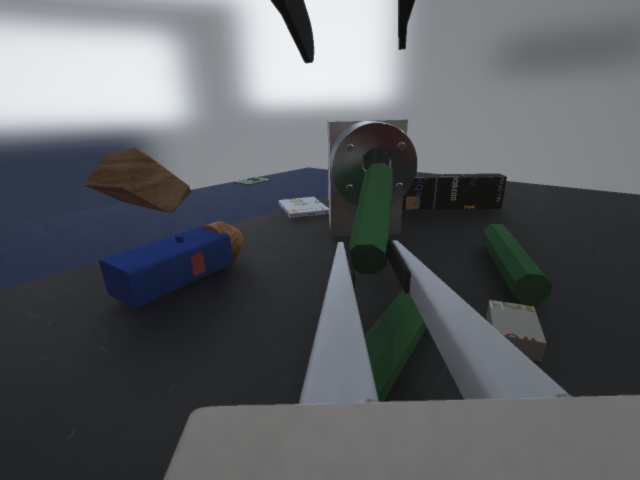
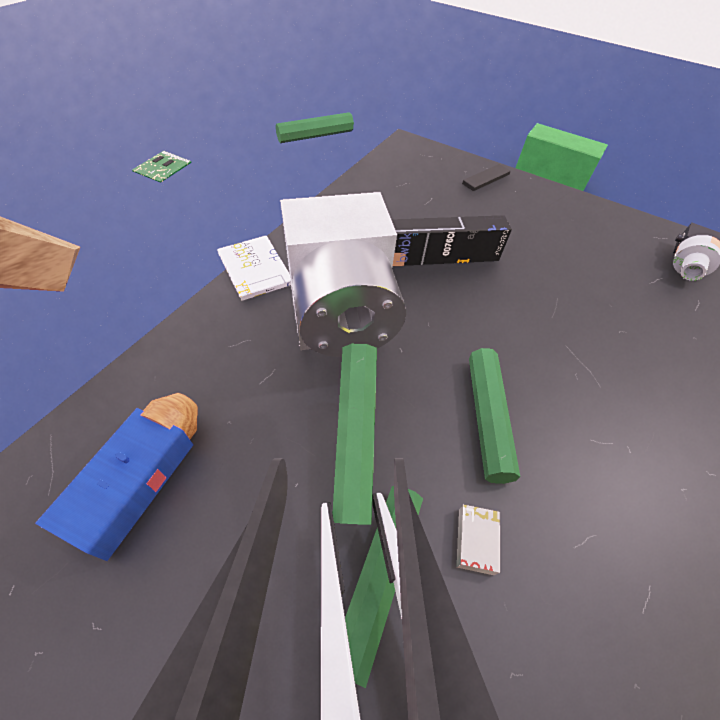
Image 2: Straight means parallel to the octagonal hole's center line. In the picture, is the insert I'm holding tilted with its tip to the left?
No
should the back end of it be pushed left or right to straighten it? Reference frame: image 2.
right
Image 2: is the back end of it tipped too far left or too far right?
left
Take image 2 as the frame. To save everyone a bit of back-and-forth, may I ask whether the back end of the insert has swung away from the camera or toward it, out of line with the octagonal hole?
Away
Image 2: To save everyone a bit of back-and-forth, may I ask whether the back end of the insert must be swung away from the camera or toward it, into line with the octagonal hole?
Toward
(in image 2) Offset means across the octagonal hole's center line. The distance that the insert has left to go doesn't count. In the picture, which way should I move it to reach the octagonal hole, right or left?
right
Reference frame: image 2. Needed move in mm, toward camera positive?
7.0 mm
